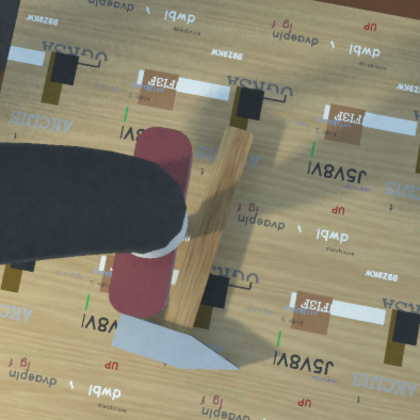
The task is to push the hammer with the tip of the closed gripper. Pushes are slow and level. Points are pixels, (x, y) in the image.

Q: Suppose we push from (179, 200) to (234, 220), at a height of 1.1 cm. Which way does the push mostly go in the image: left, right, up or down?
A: right

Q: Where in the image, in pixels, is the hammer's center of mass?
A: (170, 333)

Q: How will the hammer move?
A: It slides, and turns clockwise by about 20° (seen from above).
